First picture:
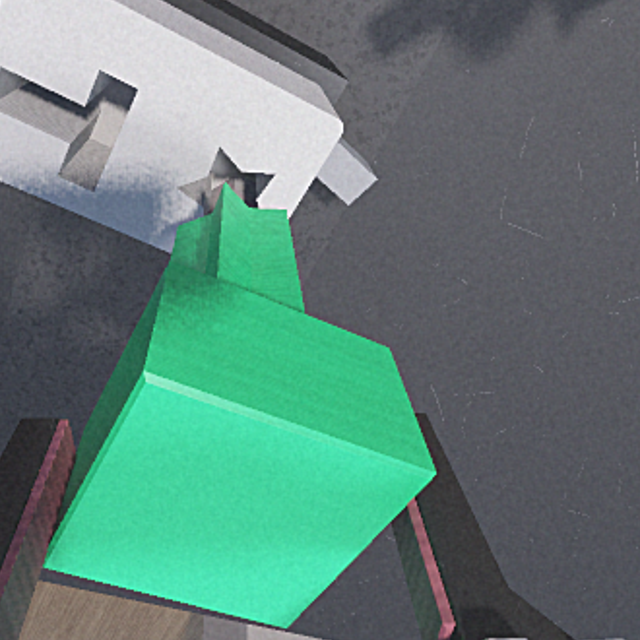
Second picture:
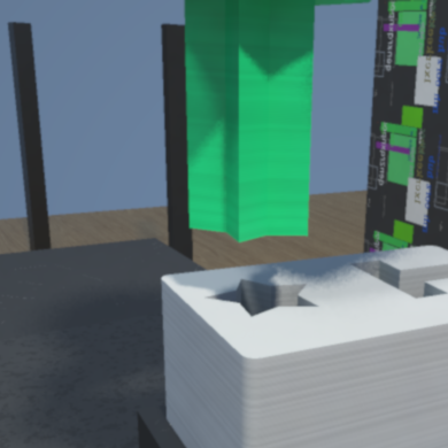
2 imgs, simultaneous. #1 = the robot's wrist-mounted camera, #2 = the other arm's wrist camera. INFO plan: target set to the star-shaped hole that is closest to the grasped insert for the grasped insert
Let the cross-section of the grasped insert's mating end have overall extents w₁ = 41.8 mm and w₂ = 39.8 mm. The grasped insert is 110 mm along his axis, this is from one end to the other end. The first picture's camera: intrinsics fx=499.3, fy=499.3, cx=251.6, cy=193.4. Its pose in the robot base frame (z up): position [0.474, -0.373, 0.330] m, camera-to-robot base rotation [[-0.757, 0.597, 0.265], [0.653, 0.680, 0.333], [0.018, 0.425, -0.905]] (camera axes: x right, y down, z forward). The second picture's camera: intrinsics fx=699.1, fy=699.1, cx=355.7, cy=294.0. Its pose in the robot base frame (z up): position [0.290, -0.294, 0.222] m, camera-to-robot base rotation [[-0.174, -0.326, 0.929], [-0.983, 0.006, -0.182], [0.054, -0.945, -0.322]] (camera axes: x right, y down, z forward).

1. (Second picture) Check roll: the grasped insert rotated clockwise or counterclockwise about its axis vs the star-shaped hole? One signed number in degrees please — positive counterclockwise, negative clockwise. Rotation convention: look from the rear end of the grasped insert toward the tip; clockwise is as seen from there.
1
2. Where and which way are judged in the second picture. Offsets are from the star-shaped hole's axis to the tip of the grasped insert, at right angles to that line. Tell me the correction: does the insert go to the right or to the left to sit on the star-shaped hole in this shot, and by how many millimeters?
To the right, 5 millimeters
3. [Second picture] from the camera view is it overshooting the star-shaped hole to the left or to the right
to the left
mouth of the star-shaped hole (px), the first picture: (228, 195)
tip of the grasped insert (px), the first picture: (235, 232)
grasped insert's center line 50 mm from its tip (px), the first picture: (233, 316)
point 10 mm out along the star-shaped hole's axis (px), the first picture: (227, 205)
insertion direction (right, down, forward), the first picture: [-0.02, -0.43, 0.90]
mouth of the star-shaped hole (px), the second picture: (264, 295)
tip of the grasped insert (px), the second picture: (252, 227)
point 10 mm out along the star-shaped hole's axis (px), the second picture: (265, 270)
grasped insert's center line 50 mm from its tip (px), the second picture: (253, 82)
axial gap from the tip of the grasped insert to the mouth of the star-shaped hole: 26 mm
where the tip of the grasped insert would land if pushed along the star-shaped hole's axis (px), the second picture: (251, 296)
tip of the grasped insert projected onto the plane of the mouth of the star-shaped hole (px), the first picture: (235, 203)
